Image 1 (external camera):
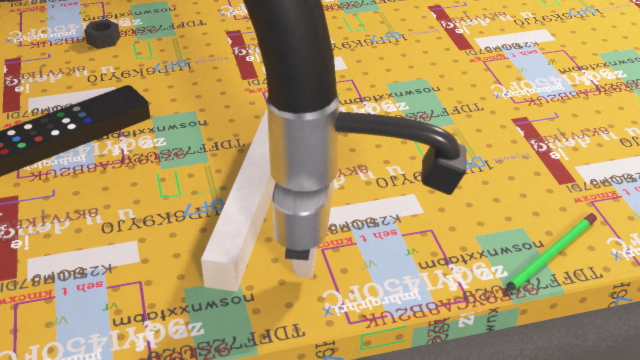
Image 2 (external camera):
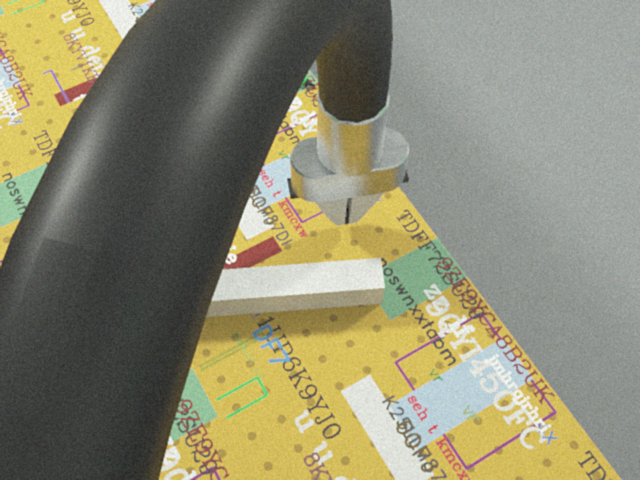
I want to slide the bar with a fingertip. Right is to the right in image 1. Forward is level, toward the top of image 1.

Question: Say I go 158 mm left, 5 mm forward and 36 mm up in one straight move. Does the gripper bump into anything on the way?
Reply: Yes.
